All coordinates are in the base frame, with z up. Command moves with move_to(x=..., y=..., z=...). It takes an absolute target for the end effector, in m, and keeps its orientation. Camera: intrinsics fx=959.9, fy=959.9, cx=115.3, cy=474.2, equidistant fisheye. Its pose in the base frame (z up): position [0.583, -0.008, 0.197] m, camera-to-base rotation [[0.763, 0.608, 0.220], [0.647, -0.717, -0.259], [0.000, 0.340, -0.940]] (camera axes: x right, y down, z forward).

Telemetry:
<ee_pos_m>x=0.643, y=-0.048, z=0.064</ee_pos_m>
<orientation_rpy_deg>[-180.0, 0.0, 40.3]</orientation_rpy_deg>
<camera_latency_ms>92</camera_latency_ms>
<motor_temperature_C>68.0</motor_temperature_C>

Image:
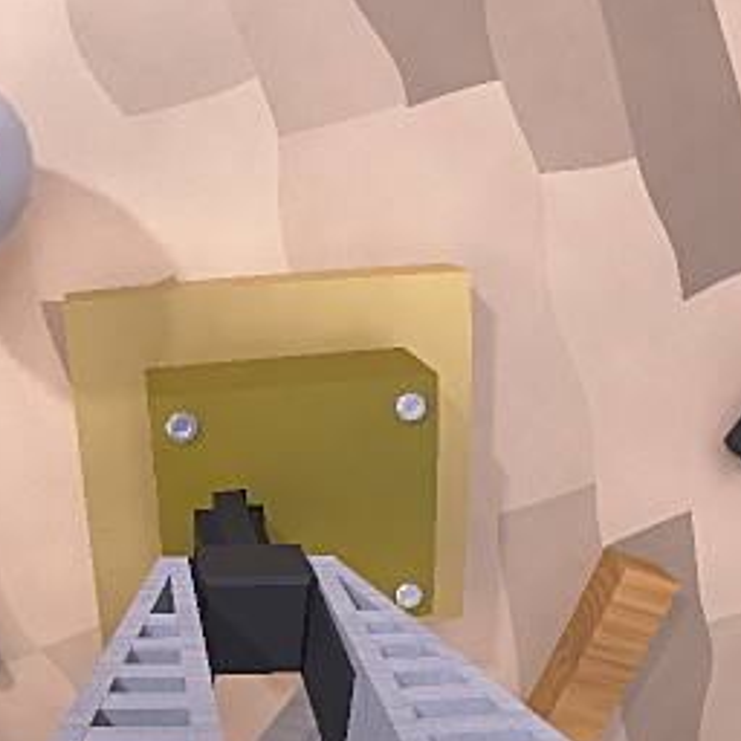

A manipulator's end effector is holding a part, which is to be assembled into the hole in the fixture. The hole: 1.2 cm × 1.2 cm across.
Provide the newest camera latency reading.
92 ms

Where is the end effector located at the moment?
x=0.643, y=-0.048, z=0.064

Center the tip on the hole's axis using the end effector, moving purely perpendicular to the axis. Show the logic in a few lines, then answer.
Now at x=0.643, y=-0.048, z=0.064
Move by x=0.001, y=0.001, z=0.000
x: 0.643 + 0.001 = 0.644
y: -0.048 + 0.001 = -0.047
z: 0.064 + 0.000 = 0.064
So: move_to(x=0.644, y=-0.047, z=0.064)
